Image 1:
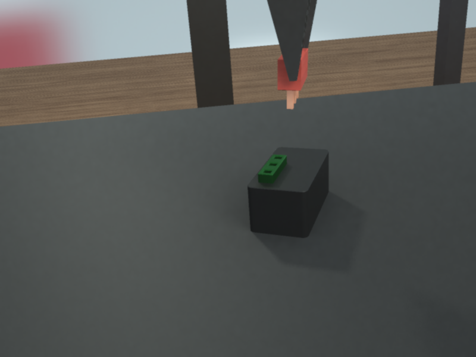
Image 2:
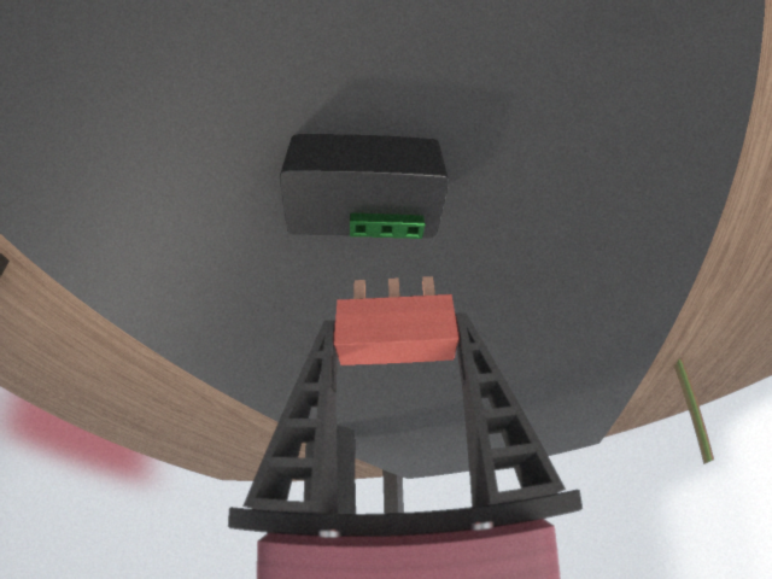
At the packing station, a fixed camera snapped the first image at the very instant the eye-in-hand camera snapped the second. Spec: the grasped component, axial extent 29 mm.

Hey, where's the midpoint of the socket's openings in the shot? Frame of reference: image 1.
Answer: [272, 163]

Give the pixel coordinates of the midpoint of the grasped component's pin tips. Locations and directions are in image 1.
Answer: [292, 102]

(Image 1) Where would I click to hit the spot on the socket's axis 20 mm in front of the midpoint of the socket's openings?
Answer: [271, 134]

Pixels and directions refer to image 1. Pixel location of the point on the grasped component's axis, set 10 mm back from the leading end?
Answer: [293, 86]

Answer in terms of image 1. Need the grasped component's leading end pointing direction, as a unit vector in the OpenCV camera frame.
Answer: [0.02, 0.92, 0.40]

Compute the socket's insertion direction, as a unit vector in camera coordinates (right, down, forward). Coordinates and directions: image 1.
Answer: [0.07, 0.92, 0.39]

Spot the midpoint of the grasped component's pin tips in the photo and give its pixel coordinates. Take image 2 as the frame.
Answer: [393, 281]

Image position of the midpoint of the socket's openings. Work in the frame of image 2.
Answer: [387, 230]

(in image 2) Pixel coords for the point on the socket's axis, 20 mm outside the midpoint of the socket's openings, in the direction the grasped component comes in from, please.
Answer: [388, 264]

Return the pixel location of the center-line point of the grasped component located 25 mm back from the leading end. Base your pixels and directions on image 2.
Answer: [396, 342]

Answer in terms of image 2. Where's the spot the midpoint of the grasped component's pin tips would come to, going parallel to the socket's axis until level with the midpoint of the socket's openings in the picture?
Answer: [389, 206]

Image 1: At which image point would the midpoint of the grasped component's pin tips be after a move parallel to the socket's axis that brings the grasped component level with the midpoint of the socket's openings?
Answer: [294, 165]

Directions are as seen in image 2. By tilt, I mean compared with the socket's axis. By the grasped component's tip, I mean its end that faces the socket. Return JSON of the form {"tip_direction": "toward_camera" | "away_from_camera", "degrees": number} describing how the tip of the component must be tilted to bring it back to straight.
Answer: {"tip_direction": "toward_camera", "degrees": 2.6}

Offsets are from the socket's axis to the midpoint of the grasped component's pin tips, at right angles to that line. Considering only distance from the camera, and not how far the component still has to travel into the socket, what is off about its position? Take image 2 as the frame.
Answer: It is too close to the camera

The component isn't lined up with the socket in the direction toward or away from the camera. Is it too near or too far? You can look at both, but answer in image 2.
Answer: Too near

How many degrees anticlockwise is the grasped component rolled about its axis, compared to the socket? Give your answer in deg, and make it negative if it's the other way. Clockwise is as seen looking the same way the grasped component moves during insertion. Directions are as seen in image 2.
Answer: 7.2

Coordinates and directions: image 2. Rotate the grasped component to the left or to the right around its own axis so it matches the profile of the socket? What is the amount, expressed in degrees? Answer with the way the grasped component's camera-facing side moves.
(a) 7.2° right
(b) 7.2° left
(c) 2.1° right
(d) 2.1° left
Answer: a

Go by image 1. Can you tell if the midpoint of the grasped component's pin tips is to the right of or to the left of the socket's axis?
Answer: right

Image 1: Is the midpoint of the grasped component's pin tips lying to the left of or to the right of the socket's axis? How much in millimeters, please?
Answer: right, 13.7 mm
